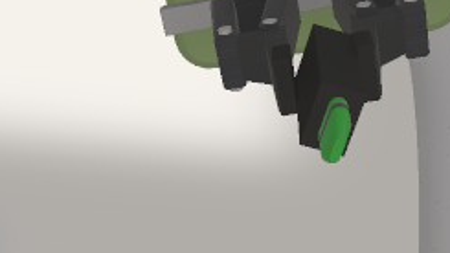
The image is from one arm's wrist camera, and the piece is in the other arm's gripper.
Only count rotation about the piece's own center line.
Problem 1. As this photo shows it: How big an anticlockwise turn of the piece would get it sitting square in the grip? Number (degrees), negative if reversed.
27

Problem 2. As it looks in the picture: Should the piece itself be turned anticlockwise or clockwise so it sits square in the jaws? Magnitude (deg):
27° anticlockwise

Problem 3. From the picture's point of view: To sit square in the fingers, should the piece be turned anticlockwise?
yes

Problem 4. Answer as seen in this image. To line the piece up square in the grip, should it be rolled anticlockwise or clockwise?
anticlockwise
